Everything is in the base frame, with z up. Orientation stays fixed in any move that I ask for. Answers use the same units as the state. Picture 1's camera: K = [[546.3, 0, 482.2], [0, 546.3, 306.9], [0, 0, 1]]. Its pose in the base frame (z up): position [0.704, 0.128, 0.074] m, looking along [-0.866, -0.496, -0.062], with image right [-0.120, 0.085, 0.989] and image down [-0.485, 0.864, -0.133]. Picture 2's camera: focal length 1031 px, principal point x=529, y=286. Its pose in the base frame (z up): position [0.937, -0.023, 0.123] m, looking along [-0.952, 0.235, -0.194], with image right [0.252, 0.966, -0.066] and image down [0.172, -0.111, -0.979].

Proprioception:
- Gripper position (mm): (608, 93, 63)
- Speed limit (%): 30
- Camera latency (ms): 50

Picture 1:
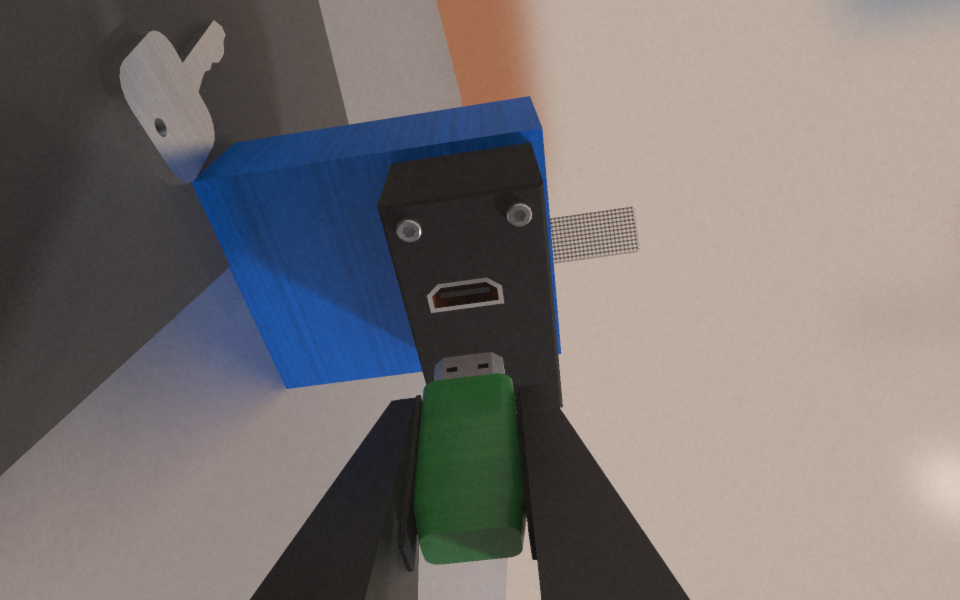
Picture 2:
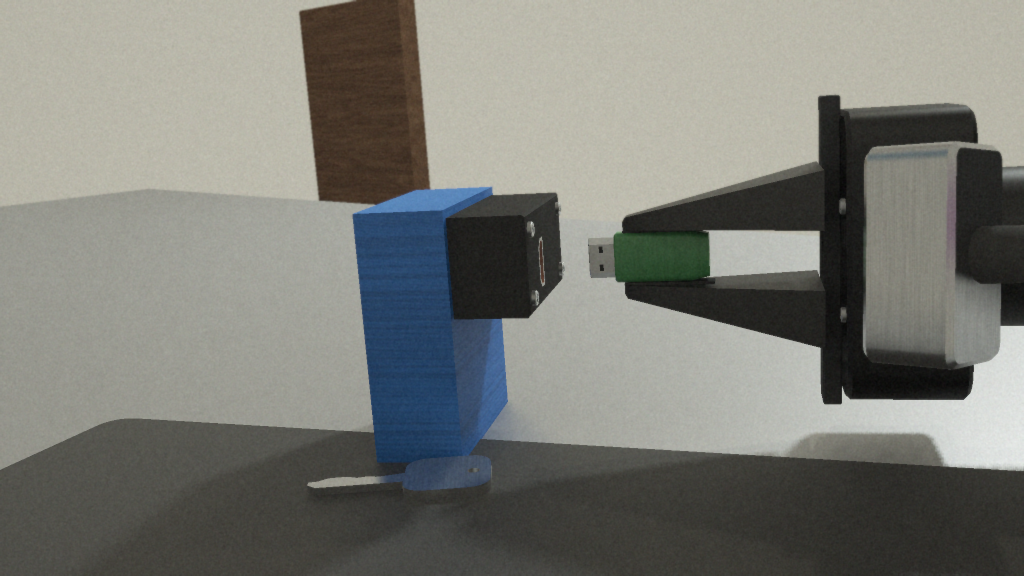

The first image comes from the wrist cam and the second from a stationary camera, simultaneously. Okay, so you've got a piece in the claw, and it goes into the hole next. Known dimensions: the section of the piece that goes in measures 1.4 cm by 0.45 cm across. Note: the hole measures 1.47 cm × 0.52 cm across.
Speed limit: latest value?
30%
